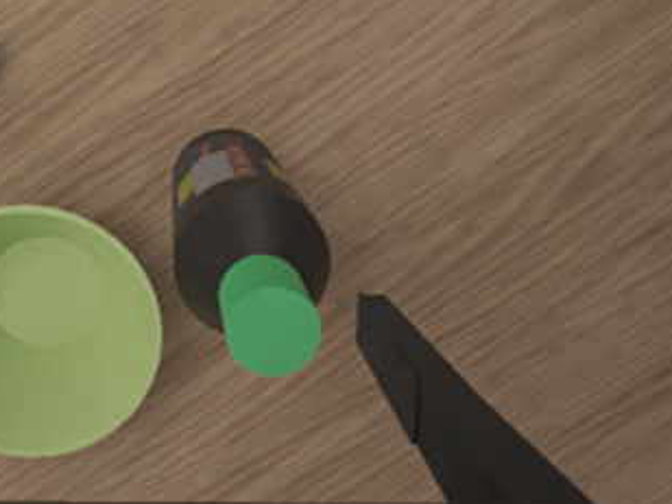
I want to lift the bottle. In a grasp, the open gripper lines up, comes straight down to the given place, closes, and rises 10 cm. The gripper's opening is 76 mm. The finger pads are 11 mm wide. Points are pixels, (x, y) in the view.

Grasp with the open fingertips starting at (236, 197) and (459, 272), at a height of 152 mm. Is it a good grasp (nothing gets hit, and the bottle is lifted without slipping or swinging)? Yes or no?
No
